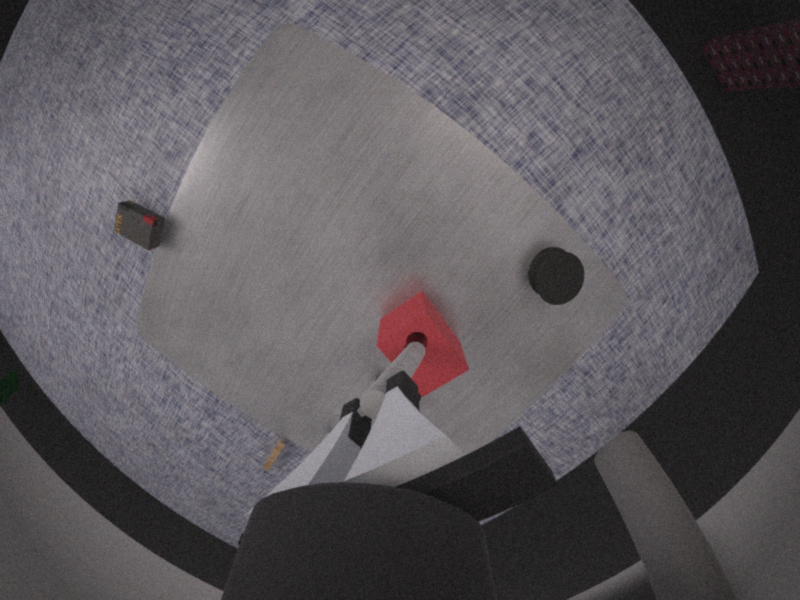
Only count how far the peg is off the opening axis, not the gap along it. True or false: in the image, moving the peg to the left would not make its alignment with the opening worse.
False
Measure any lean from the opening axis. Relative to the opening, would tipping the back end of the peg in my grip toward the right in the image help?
Yes
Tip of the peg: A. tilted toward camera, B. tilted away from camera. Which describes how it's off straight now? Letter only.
B
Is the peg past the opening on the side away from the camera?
Yes
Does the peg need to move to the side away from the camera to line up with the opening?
No
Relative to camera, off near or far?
Far
